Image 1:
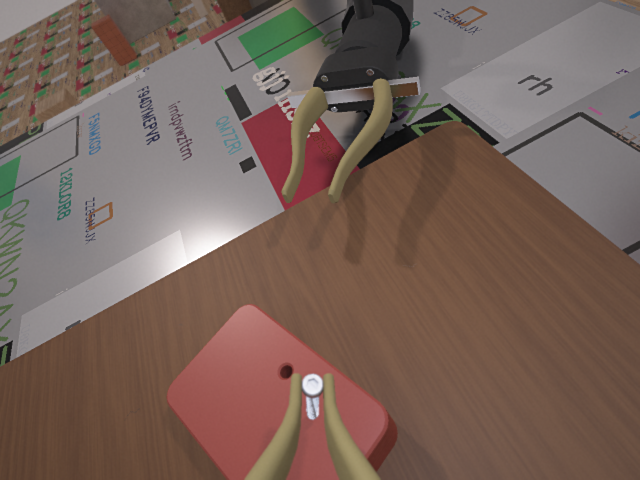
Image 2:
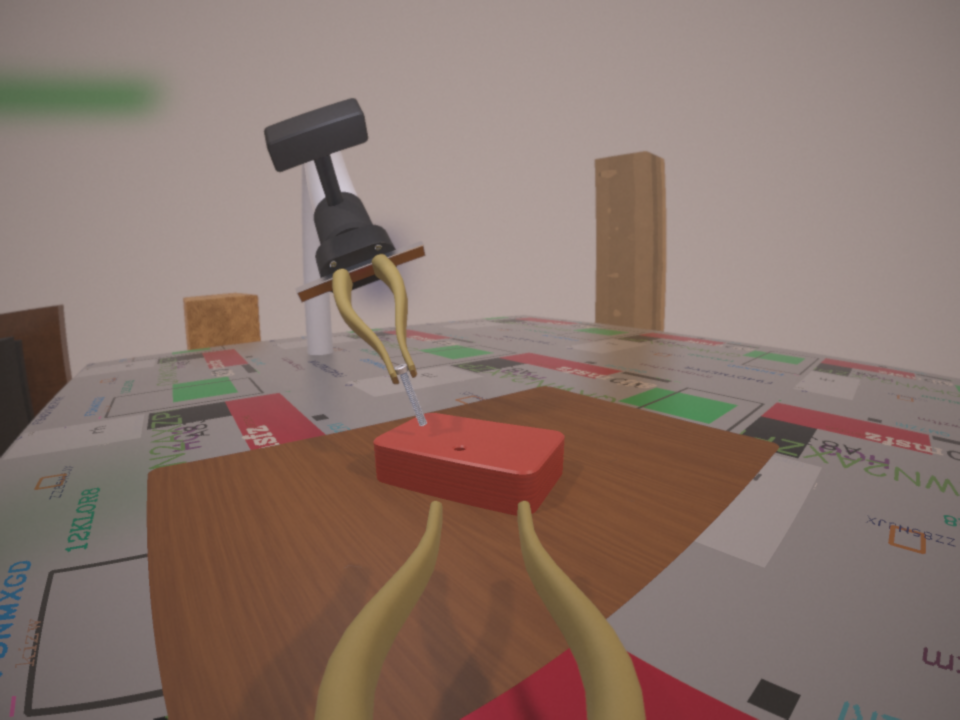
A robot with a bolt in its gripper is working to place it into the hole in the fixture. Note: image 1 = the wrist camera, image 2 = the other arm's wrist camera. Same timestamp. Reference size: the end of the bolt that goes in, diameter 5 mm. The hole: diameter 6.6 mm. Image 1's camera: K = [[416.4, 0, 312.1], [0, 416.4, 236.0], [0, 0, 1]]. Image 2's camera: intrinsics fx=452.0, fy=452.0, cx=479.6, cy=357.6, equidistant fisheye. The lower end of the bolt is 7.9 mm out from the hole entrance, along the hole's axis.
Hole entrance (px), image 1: (285, 371)
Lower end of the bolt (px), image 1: (312, 413)
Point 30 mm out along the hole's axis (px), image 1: (260, 347)
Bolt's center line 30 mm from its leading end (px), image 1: (312, 391)
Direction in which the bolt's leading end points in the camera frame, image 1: [0.00, 0.61, 0.79]
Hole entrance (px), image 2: (459, 447)
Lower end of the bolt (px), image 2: (423, 424)
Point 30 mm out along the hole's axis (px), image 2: (458, 396)
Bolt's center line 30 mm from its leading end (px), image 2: (405, 379)
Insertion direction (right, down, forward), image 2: [0.01, 0.98, 0.19]
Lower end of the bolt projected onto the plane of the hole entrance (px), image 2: (424, 436)
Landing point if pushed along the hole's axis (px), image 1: (318, 418)
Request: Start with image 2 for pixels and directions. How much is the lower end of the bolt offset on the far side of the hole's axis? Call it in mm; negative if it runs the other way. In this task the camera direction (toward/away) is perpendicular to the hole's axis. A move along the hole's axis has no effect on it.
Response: 19.2
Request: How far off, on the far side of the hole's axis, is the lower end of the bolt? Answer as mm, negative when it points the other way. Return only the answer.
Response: 19.2
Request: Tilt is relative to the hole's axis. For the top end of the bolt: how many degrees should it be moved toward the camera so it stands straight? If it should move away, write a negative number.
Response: -4°
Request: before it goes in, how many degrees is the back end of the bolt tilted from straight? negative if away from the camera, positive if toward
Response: +4°
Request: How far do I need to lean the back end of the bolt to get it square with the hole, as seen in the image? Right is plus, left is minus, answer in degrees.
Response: 18°
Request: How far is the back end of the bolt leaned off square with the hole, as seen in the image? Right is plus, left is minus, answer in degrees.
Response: -18°
